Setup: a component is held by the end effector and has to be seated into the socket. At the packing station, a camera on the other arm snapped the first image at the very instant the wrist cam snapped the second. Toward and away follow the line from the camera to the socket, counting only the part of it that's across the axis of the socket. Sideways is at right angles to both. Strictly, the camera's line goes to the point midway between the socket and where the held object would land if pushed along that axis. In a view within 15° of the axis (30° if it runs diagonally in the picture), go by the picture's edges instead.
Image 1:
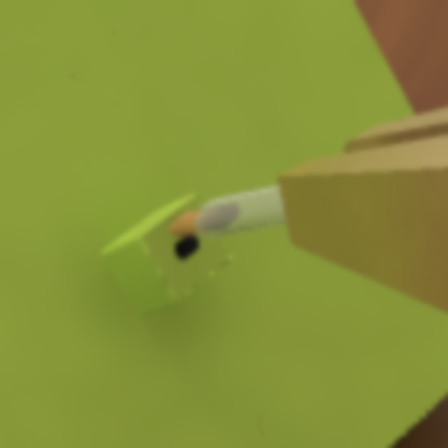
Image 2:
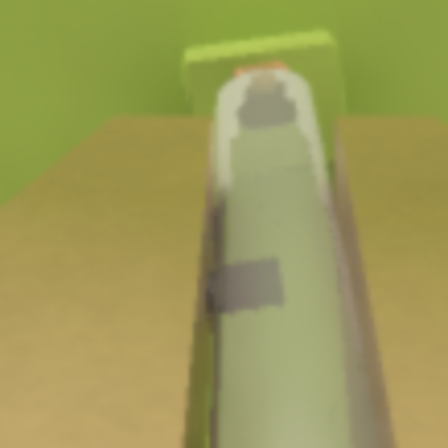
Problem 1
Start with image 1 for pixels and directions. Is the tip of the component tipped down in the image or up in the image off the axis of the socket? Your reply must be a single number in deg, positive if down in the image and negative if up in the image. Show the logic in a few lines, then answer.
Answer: Tip at (180, 225)
10 mm back along its center line: (235, 214)
If it were straight, that would be at (230, 202)
The difference has a component of 12.9 px down in the image
At about 8.47 px/mm, that's 12.9 / 8.47 = 1.5 mm
Its tail end leans asin(1.5 / 10) = 9° that way, so its tip points up in the image
Final answer: -9

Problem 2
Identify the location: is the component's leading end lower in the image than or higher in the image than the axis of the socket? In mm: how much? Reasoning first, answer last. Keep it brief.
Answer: Tip at (180, 225), socket at (187, 246)
Gap along the axis ≈ 1.2 mm
Pushed straight in, it lands at (175, 227)
Its miss has a component of 22.0 px up in the image
Scale that way ≈ 8.18 px/mm
Offset = 22.0 / 8.18 = 2.7 mm
Final answer: higher, 2.7 mm

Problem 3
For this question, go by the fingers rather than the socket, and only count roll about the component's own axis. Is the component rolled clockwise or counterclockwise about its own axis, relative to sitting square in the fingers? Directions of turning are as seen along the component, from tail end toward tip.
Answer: counterclockwise

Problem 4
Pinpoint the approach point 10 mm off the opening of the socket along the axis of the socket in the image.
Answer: (236, 224)

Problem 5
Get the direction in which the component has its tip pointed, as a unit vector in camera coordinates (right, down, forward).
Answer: [-0.65, -0.06, 0.76]

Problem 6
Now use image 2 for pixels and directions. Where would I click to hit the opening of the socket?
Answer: (267, 110)

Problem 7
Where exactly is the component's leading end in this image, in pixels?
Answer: (261, 76)

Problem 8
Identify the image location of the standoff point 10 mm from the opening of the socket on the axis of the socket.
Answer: (270, 129)

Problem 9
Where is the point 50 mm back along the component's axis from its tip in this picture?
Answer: (292, 389)

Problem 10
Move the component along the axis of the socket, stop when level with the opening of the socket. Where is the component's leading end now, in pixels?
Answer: (261, 74)
